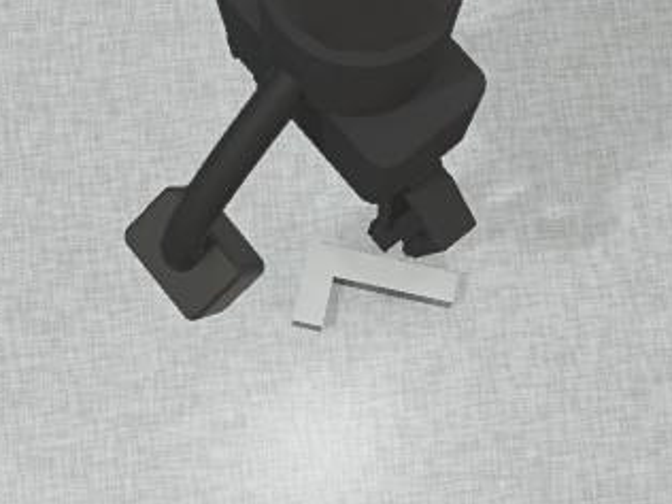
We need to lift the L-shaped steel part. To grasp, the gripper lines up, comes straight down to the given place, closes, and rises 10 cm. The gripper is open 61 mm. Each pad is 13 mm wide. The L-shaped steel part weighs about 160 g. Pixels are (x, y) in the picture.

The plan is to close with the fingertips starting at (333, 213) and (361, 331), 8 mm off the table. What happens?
It's held firmly, and lifts cleanly.
